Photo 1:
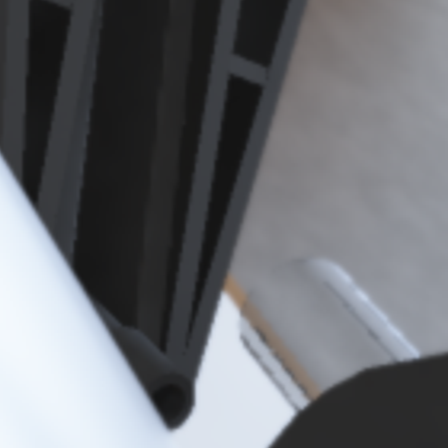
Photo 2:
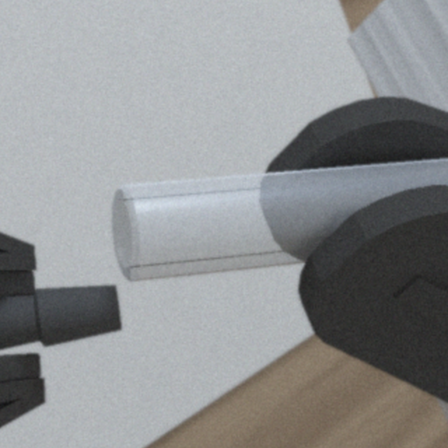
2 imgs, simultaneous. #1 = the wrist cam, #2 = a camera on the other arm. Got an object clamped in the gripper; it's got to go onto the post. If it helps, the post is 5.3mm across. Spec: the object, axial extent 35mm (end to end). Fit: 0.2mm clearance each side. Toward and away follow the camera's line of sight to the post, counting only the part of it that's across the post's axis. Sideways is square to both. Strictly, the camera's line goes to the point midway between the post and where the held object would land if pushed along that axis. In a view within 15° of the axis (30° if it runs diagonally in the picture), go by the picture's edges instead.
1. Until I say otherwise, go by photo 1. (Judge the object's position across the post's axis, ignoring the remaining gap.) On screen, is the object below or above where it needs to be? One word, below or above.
above
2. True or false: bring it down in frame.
True
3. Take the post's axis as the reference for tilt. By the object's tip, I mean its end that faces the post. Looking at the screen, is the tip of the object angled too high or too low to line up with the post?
Too high
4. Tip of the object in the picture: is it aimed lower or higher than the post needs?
higher
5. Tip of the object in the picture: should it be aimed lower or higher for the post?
lower
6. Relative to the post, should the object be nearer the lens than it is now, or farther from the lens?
Nearer
